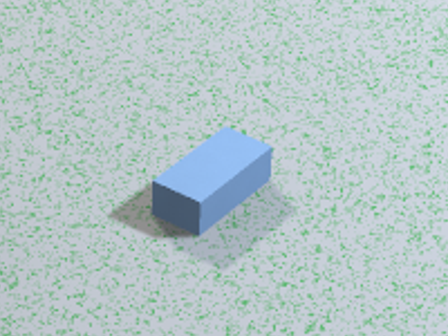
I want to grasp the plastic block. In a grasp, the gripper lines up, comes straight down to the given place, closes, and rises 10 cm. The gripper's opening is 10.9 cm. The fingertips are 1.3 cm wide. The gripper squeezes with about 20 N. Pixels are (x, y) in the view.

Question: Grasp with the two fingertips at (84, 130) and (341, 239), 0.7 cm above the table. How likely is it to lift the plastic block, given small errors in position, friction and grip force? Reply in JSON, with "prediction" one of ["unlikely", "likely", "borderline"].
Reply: {"prediction": "likely"}
